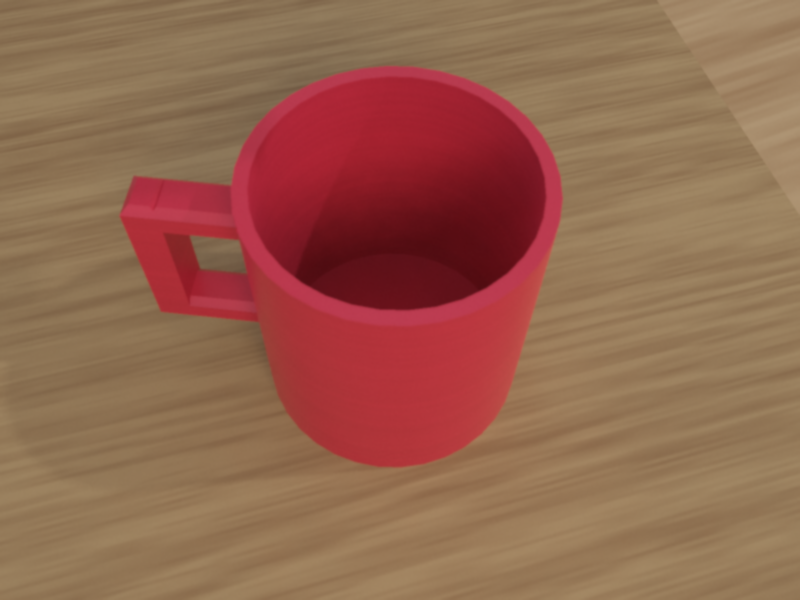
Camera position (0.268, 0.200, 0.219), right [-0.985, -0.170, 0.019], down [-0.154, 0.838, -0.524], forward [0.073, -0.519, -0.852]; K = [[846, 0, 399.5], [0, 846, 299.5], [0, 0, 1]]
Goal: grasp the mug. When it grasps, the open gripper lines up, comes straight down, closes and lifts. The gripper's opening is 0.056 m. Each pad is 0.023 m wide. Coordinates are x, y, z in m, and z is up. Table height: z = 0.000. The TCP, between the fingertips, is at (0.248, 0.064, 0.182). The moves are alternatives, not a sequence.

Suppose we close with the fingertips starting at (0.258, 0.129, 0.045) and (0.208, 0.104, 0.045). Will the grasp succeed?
No

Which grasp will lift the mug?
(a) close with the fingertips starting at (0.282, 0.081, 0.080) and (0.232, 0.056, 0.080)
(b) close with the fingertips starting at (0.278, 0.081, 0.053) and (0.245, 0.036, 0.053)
(b)

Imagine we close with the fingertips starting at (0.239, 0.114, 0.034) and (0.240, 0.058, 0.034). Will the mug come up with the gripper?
No.
